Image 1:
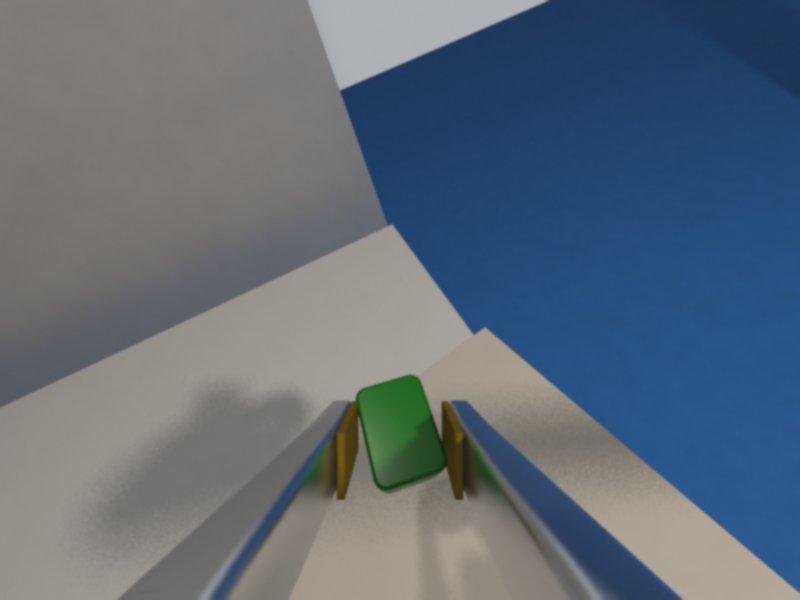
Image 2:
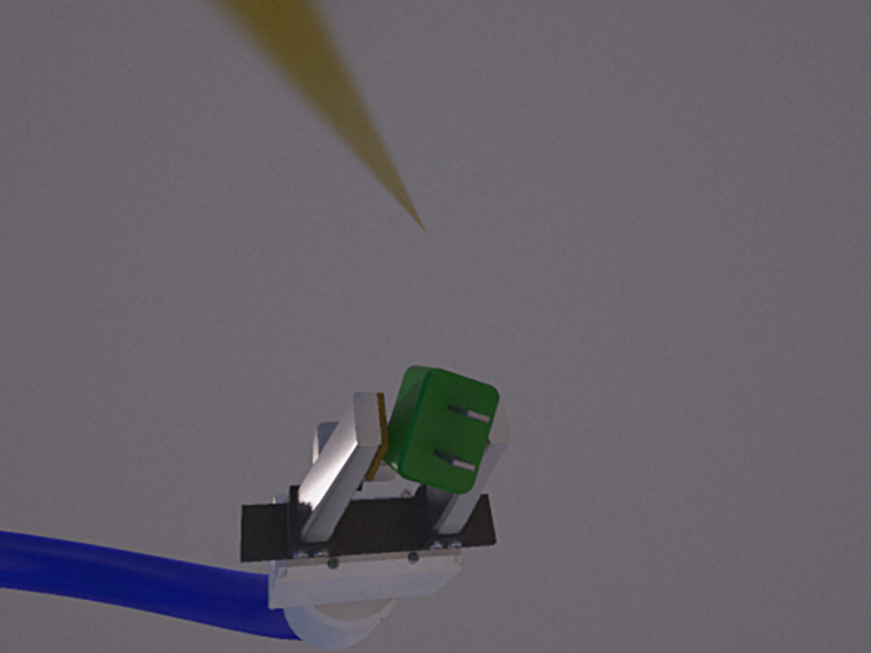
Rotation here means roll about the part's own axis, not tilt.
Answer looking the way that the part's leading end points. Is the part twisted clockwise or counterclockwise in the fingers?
counterclockwise

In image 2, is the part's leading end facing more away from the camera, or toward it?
toward

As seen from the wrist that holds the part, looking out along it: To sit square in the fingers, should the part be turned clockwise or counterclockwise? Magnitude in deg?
17° clockwise
